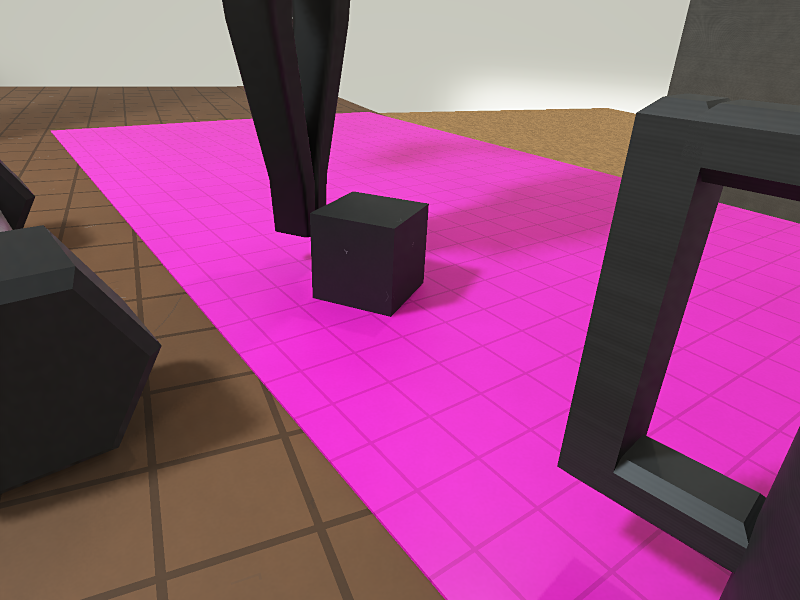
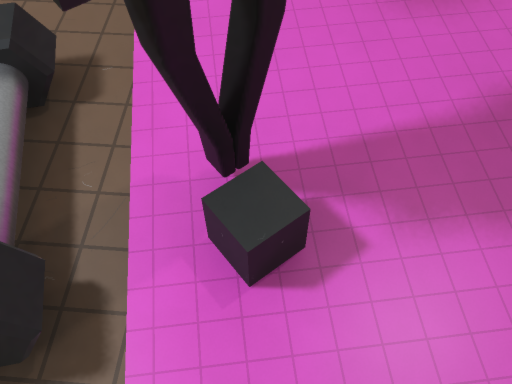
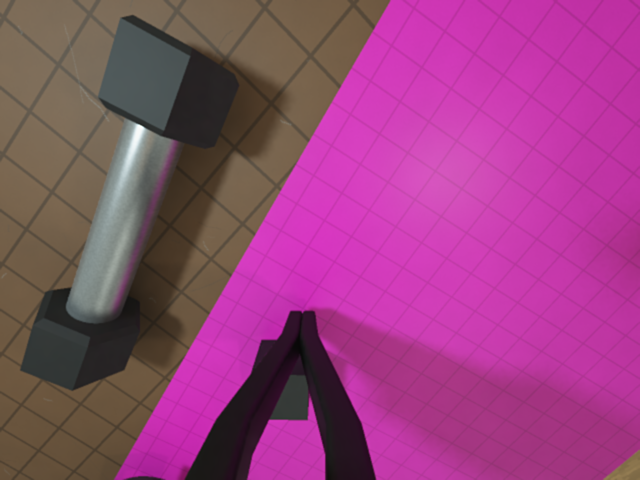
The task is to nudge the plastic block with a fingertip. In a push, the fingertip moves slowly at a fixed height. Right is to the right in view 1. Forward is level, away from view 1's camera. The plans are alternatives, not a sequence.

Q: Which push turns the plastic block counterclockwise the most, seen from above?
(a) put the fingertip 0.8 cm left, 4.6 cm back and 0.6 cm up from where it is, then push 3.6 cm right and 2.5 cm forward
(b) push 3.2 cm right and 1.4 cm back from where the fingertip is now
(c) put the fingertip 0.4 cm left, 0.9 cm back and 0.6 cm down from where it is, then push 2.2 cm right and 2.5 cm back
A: (c)

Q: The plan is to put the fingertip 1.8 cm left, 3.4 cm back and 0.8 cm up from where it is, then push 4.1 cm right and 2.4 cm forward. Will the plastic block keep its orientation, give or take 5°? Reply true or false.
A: false

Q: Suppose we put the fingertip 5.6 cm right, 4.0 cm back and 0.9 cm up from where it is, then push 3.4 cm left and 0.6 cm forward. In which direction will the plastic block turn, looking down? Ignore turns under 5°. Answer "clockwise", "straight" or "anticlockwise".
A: clockwise

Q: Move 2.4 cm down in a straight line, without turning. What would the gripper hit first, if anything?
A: The table

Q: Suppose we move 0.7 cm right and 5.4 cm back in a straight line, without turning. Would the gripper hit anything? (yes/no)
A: yes

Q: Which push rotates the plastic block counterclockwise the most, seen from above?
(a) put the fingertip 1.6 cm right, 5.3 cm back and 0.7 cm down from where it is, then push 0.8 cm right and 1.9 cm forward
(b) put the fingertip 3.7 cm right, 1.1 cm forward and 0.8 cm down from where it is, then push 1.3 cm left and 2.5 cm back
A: (b)

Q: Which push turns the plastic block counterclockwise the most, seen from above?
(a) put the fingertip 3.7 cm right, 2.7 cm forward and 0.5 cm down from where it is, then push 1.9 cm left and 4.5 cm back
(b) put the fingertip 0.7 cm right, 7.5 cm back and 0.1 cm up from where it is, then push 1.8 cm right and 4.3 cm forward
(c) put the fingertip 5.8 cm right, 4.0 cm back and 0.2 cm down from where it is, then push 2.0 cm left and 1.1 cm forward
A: (a)
